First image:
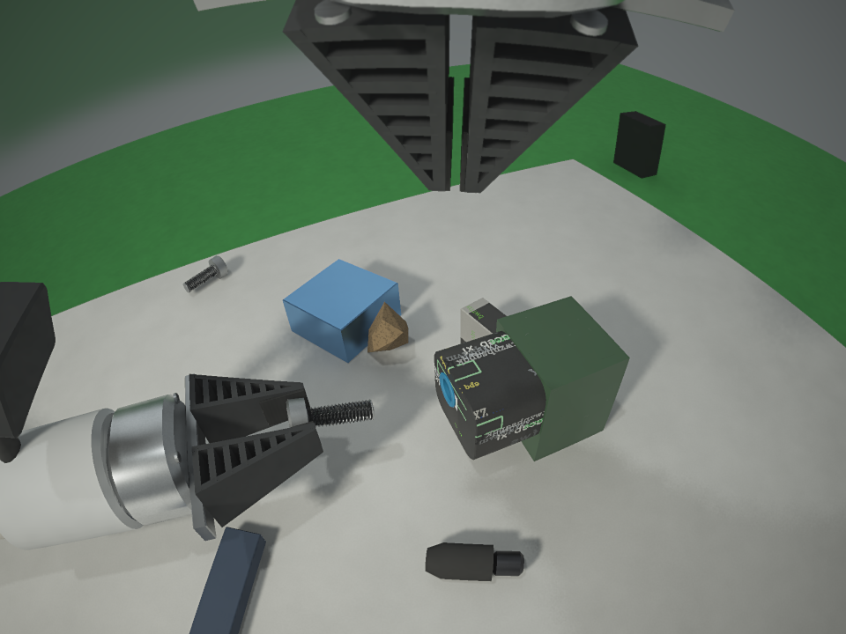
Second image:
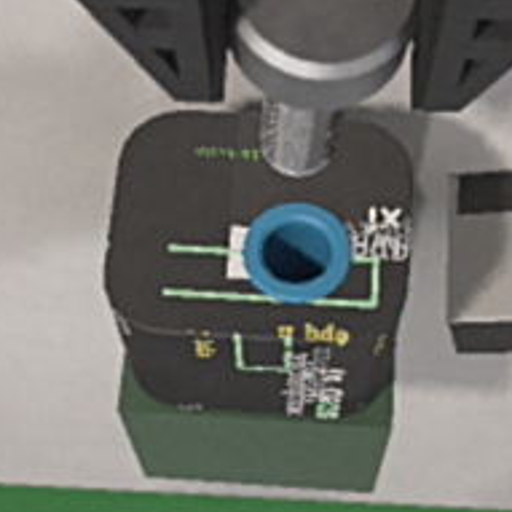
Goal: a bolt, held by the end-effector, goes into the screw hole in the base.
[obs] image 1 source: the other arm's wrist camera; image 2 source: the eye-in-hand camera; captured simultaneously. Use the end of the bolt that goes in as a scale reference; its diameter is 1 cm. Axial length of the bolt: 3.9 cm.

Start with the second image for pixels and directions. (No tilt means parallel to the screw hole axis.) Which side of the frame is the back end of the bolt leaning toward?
Right

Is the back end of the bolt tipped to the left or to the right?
right

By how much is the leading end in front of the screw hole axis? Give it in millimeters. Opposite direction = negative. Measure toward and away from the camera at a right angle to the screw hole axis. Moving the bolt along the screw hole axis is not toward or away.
3.9

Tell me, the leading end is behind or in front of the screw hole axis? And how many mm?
in front, 3.9 mm

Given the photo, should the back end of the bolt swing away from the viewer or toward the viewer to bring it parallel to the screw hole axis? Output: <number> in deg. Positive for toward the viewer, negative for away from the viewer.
-11

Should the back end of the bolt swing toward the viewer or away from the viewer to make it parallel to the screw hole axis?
away
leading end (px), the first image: [372, 409]
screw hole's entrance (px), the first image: [446, 390]
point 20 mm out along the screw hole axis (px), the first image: [407, 403]
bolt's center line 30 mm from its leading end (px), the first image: [307, 418]
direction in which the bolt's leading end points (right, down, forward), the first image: [0.95, -0.09, 0.31]
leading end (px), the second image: [297, 141]
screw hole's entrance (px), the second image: [297, 249]
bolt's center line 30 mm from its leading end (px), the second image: [317, 25]
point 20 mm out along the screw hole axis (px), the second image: [299, 184]
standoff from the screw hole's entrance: 37.2 mm
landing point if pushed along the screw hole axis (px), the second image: [294, 271]
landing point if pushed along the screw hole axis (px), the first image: [446, 385]
